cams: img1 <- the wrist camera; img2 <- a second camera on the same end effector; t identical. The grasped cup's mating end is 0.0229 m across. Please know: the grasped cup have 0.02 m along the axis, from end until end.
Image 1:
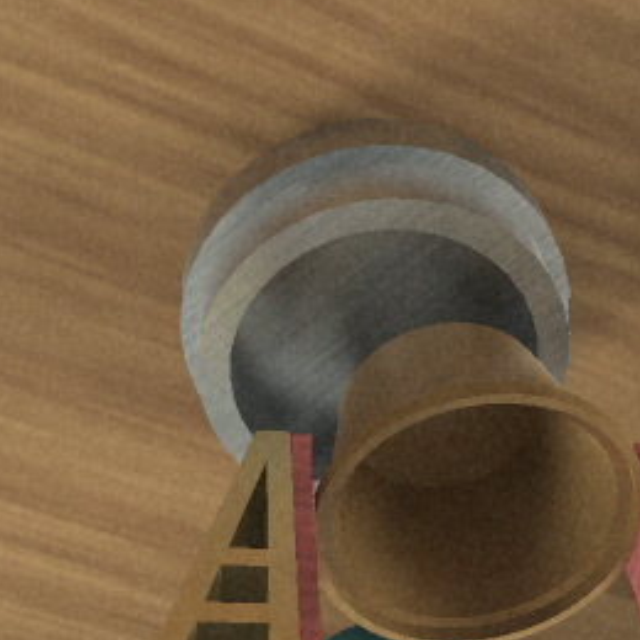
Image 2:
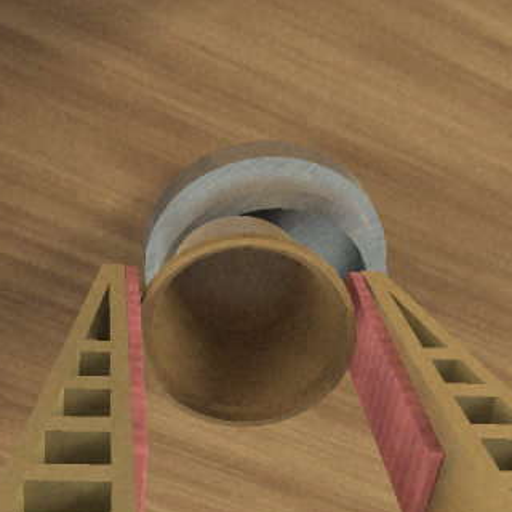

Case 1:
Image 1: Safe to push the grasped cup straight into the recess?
Not yet. Tilt the grasped cup's back end 4° towards the camera, pivoting on its leading end. Shift the grasped cup 5 mm left and 6 mm towards the camera. Then guide it straight in.
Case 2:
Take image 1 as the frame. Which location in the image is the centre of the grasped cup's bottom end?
[443, 409]
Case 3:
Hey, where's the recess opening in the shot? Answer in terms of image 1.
[384, 368]
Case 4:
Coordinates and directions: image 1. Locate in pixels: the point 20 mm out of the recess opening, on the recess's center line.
[406, 480]
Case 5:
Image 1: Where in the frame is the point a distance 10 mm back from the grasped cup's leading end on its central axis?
[461, 468]
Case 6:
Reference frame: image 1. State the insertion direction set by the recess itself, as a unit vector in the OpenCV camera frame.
[-0.05, -0.54, 0.84]
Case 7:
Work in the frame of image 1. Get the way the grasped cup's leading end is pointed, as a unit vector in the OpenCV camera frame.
[-0.09, -0.58, 0.81]
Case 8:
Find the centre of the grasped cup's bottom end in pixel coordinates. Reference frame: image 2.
[237, 276]
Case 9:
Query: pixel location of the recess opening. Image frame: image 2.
[271, 292]
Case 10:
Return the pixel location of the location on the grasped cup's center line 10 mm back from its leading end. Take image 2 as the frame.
[240, 305]
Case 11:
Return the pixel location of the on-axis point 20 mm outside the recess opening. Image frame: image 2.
[289, 362]
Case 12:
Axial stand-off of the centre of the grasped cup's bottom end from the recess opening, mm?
2 mm
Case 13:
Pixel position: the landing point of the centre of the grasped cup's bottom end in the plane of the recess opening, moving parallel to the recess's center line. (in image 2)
[236, 271]
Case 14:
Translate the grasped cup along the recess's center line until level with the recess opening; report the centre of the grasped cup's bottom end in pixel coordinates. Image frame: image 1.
[440, 400]
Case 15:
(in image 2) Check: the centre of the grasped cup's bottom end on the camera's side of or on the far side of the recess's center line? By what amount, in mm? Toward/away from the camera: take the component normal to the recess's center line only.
6 mm to the camera's side
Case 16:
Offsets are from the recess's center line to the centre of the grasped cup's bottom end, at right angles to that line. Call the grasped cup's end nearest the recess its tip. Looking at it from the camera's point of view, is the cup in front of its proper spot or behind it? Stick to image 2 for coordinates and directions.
front
